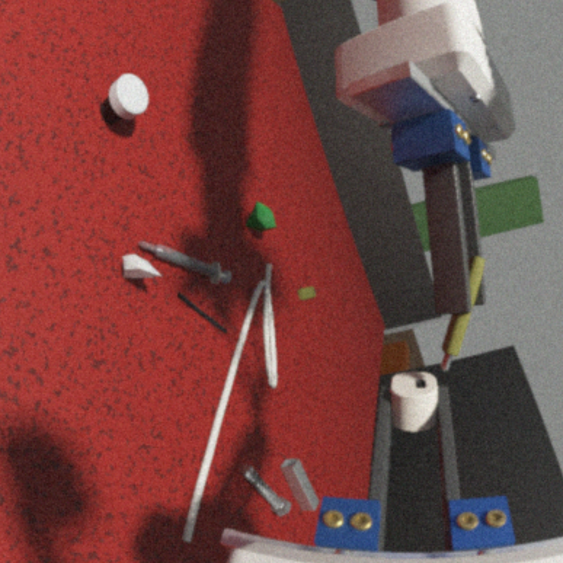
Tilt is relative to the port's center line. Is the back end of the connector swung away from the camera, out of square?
Yes

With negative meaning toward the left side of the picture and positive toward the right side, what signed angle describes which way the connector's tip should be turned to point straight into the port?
+17.2°

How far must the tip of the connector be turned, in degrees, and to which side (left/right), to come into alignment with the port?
17.2 degrees, right

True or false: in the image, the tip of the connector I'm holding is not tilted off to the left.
False

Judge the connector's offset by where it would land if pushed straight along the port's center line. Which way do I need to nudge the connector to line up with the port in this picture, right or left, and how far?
Left, 9.7 mm
